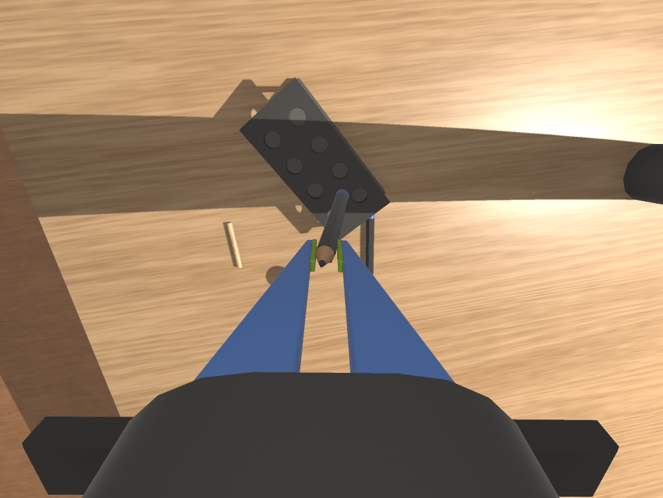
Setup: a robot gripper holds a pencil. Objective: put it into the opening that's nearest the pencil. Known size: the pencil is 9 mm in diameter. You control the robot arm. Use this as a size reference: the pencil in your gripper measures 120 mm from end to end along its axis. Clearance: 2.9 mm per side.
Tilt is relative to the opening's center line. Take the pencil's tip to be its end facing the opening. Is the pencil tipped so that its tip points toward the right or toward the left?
Its tip points toward the right.
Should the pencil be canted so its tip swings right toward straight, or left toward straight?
Left
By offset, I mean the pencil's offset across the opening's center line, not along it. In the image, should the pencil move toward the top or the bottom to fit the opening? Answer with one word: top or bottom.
top
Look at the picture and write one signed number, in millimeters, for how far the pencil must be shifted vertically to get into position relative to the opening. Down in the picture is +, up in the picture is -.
-2.8 mm
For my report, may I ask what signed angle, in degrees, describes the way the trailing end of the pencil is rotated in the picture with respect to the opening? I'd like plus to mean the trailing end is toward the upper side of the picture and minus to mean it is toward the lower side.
+2°
